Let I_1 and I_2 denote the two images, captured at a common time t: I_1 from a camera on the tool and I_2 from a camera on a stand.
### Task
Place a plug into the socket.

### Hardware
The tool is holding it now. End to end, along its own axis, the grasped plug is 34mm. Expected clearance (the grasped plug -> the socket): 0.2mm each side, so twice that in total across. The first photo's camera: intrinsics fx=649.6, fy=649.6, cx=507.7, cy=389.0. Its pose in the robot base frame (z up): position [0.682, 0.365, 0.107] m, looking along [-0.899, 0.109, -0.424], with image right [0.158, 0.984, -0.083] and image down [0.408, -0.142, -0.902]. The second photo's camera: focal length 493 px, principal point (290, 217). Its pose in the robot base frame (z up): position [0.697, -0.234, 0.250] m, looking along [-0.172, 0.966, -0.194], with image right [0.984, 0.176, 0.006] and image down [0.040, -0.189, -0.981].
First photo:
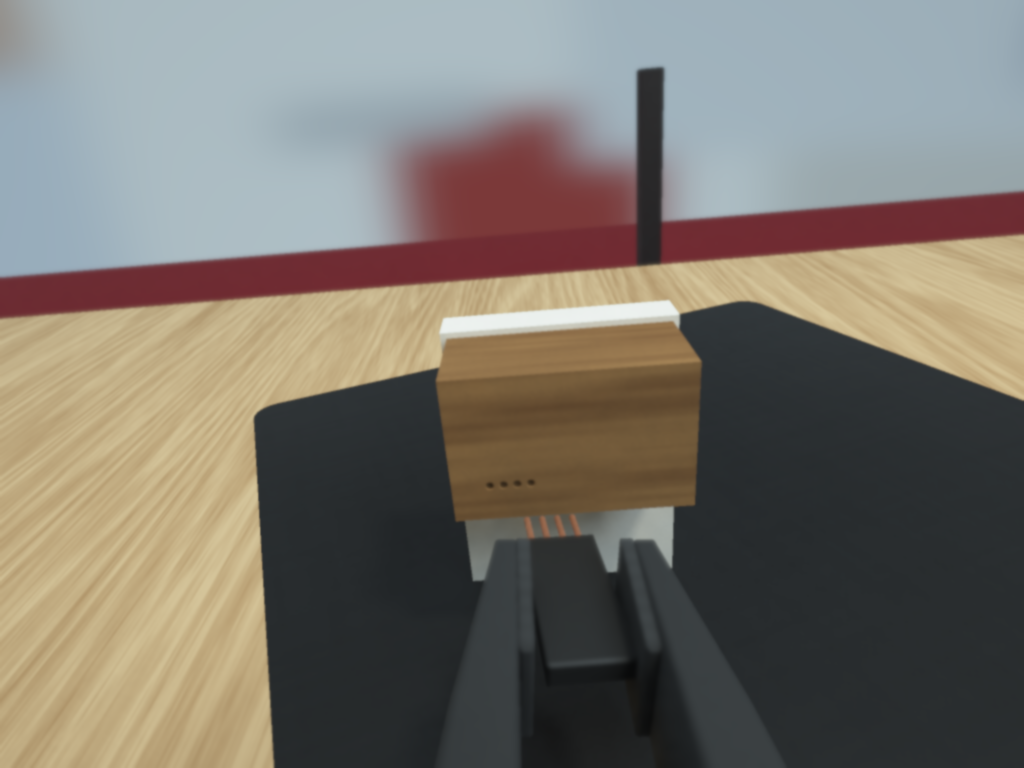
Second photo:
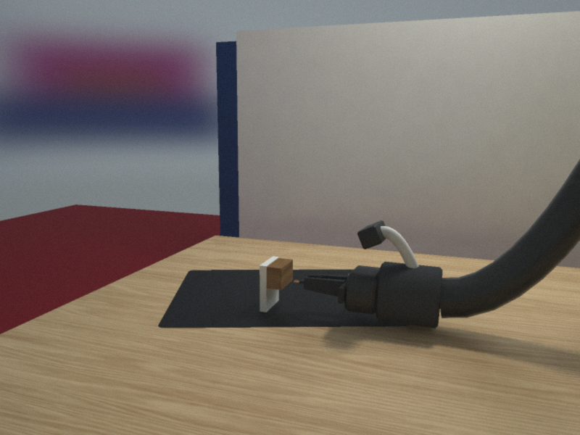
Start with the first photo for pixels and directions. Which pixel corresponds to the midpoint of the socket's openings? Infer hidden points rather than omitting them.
(510, 484)
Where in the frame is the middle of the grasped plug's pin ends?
(549, 518)
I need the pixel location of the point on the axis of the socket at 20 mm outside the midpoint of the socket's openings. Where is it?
(510, 556)
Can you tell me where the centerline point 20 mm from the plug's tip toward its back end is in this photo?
(572, 597)
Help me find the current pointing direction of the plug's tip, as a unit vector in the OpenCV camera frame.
[-0.10, -0.37, 0.92]
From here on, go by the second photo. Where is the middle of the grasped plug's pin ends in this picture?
(294, 281)
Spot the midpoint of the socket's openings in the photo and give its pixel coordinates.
(284, 282)
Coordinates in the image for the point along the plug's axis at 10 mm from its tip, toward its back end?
(301, 281)
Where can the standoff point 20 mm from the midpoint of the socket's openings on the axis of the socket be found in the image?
(298, 283)
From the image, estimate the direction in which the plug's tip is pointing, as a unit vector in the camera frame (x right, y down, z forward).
[-0.97, 0.00, 0.24]
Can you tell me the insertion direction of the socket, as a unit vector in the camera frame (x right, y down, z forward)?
[-0.94, -0.07, 0.32]
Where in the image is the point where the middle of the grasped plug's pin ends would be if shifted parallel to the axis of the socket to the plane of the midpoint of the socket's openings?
(286, 280)
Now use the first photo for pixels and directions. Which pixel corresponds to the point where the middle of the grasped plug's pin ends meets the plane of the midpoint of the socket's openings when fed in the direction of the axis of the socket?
(545, 480)
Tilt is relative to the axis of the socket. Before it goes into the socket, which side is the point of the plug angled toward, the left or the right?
It's angled toward the left.
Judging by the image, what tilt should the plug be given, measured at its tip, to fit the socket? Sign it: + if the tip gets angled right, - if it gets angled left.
6°
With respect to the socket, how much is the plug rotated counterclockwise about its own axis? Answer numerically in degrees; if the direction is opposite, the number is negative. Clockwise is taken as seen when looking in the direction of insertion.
-5
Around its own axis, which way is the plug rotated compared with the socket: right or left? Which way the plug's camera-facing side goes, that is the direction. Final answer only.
Right
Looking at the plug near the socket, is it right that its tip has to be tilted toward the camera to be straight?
Yes
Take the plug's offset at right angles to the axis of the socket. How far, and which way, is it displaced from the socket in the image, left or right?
6.6 mm right
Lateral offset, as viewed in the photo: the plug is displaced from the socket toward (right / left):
Right
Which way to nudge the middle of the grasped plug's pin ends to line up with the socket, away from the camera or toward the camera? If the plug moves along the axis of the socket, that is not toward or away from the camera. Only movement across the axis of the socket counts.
Away
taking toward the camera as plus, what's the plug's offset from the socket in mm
+0.6 mm
